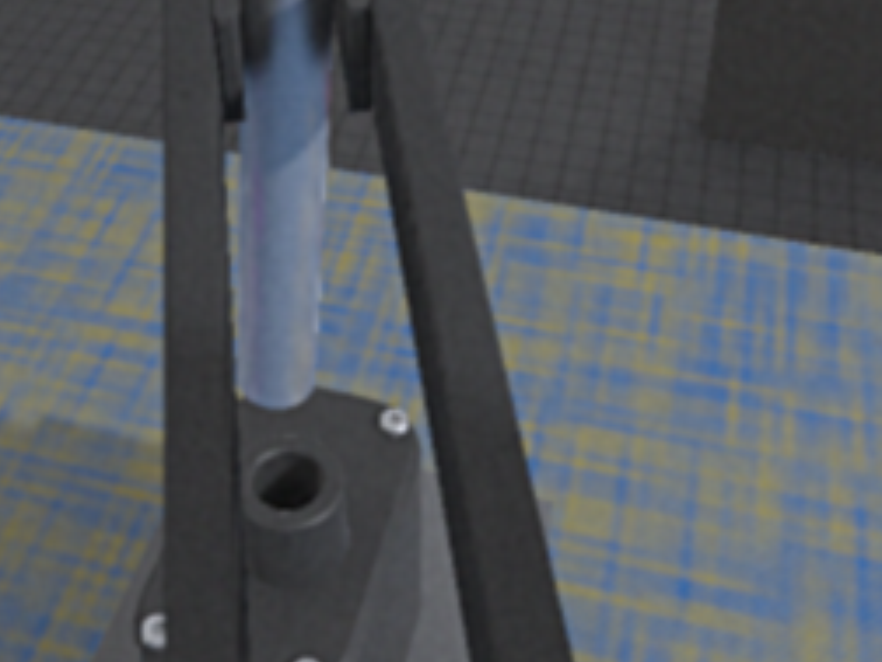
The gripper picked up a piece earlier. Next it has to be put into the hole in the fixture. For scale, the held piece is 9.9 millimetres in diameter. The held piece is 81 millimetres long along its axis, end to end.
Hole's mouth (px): (287, 479)
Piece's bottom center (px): (276, 377)
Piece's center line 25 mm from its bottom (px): (280, 231)
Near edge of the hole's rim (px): (290, 509)
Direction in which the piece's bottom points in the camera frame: [-0.01, 0.82, 0.57]
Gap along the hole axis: 2.69 cm
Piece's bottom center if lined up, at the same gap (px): (275, 347)
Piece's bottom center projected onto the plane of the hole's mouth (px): (288, 509)
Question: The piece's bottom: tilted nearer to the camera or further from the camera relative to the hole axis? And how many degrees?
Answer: 0°
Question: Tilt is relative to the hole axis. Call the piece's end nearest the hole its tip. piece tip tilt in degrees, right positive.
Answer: -5
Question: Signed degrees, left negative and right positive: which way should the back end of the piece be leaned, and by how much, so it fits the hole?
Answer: -5°
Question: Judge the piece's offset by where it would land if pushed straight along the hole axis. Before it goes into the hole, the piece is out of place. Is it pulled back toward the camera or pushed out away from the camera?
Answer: Pulled back
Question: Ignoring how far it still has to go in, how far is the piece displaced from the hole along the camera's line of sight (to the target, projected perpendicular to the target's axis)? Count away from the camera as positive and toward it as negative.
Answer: -5.1 mm
